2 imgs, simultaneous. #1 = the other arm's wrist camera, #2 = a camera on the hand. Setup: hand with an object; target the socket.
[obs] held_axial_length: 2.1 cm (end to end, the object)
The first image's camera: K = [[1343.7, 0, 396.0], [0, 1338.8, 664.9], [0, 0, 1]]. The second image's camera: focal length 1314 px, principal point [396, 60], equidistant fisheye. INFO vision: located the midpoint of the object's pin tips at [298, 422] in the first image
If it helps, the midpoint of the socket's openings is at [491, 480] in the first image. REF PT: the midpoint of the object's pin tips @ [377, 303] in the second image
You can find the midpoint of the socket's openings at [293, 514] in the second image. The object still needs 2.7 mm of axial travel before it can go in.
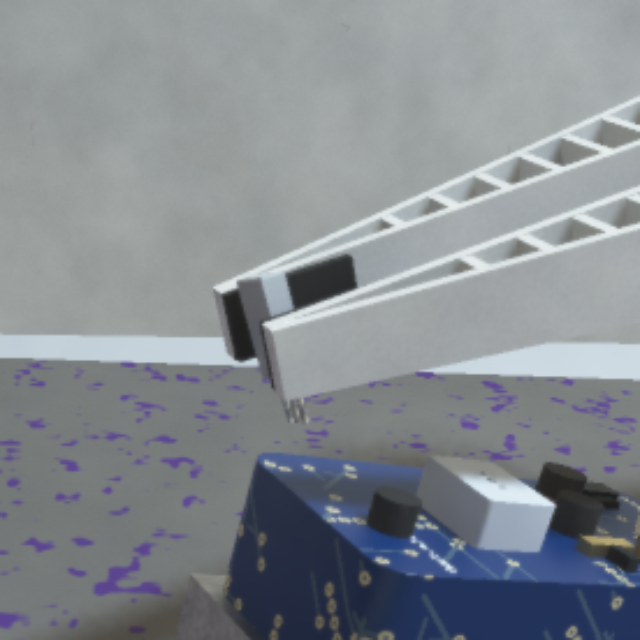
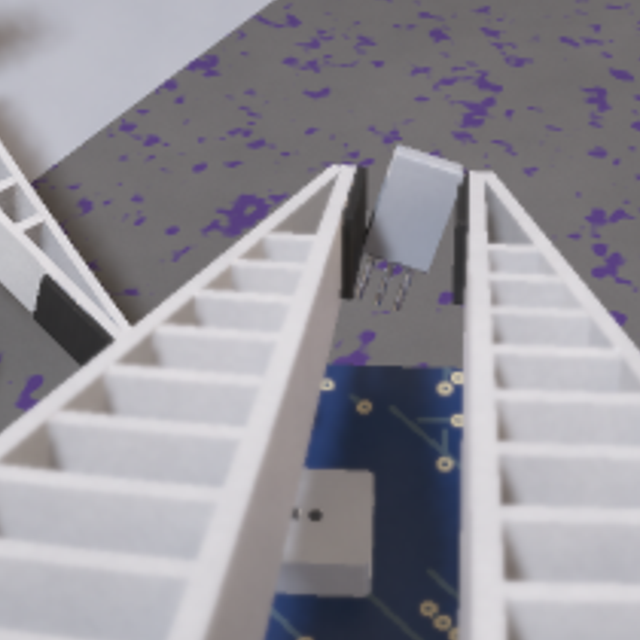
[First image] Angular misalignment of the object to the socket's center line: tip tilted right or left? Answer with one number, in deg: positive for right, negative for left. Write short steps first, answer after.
Tip at [298, 422]
20 mm back along its center line: [260, 279]
If it were straight, that would be at [335, 282]
The difference has a component of 73.9 px left
At about 7.41 px/mm, that's 73.9 / 7.41 = 10.0 mm
Its rear end leans asin(10.0 / 20) = 30° that way, so its tip points right
=> 30
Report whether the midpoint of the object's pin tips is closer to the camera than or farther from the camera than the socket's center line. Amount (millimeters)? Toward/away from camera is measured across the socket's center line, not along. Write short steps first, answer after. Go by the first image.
The first image: tip at [298, 422], socket at [491, 480]
The second image: tip at [377, 303], socket at [293, 514]
Let g be the gap along the axis, d the offset away from the first image's camera, and s the offset to the right in the first image
s ≈ -29.3 mm
In the first image it looks -0.7 mm out along the axis: 0.97 g + 0.25 d + 0.02 s = -0.7
In the second image it looks 25.6 mm out along the axis: 0.53 g - 0.6 d - 0.59 s = 25.6
Solving: g = 2.8 mm, d = -11.4 mm
=> 11.4 mm closer
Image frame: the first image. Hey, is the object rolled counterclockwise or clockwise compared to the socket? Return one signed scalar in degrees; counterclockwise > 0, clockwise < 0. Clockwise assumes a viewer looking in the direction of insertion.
-2
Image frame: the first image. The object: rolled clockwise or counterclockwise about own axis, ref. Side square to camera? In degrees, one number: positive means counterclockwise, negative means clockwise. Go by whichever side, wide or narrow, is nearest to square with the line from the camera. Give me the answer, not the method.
23
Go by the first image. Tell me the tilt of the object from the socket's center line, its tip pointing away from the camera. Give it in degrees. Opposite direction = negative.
-1
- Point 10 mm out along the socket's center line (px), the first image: [512, 417]
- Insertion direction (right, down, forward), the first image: [-0.28, 0.87, 0.40]
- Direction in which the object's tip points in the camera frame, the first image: [0.23, 0.91, 0.35]
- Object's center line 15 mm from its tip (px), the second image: [416, 199]
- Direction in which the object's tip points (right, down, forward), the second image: [-0.33, 0.92, 0.24]
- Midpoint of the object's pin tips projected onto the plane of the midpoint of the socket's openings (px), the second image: [377, 317]
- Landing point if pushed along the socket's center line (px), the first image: [293, 440]
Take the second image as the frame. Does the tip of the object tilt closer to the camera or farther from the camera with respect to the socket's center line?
Closer
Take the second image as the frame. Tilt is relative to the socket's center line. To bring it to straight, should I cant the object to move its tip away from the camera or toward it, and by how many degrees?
Tip away from the camera, 23°
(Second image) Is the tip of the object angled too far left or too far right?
Too far left
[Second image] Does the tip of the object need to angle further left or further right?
Further right
